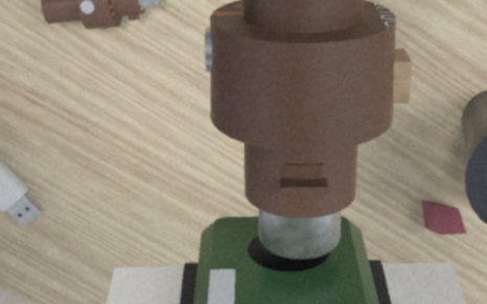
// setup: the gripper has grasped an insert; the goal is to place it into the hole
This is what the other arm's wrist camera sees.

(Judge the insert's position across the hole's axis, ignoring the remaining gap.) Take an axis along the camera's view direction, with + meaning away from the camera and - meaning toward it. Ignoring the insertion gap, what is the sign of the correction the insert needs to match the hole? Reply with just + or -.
+
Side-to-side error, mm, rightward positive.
1 mm
